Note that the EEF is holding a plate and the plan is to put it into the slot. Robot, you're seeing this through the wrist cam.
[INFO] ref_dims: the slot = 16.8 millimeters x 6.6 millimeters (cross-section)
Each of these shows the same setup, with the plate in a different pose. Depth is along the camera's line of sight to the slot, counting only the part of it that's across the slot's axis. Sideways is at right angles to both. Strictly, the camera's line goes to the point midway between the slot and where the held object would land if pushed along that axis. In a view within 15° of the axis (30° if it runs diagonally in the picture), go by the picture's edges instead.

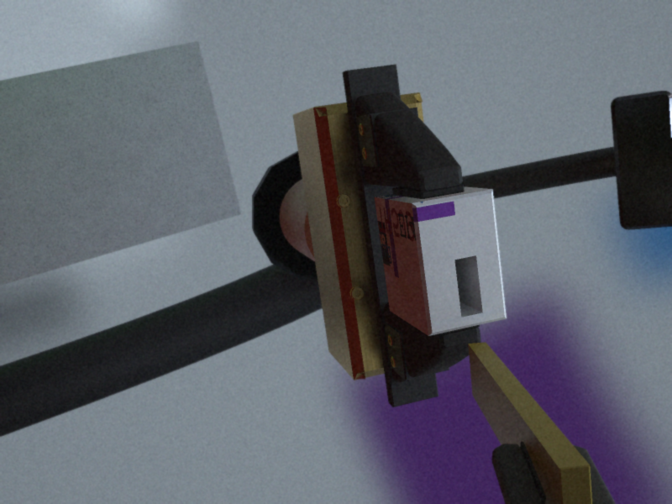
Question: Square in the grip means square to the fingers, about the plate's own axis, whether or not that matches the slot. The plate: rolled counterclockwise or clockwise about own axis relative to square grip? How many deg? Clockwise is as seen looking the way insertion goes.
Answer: Counterclockwise, 6 degrees

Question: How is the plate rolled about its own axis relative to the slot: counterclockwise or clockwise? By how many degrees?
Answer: Clockwise, 3 degrees

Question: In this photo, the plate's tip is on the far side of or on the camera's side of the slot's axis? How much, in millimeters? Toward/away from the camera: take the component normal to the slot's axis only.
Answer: Far side, 14.4 mm

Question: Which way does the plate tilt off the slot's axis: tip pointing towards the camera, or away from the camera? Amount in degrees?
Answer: Away, 14 degrees

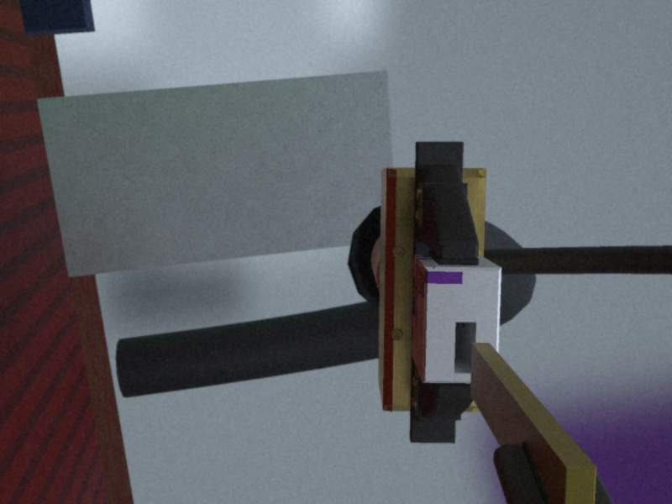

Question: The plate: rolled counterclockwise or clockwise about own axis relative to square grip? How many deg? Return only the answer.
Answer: 0 degrees

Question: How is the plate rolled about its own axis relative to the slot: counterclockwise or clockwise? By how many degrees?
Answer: 0 degrees

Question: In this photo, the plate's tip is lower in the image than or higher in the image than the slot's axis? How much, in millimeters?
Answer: 0.0 mm

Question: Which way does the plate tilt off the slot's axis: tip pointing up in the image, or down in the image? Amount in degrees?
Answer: 0 degrees

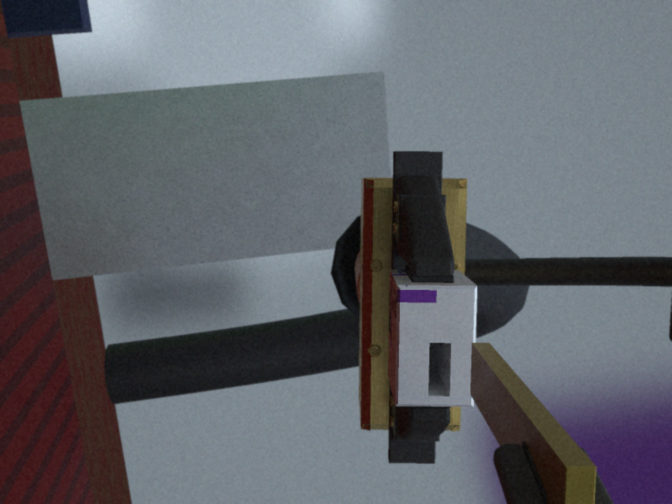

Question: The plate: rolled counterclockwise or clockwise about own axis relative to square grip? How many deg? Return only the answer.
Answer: 0 degrees

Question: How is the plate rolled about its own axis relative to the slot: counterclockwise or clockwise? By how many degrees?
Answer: 0 degrees

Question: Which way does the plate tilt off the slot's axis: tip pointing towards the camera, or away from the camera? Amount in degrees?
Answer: 0 degrees

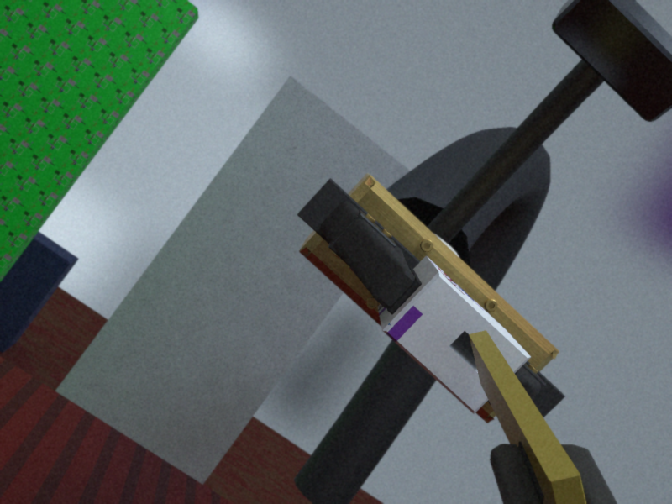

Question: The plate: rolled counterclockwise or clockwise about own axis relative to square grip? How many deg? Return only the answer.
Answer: Counterclockwise, 15 degrees

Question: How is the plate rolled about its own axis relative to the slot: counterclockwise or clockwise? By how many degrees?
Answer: Clockwise, 33 degrees

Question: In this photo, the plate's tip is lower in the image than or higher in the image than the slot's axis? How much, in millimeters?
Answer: Higher, 2.2 mm

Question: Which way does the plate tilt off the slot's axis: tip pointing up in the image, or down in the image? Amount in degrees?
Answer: Up, 2 degrees
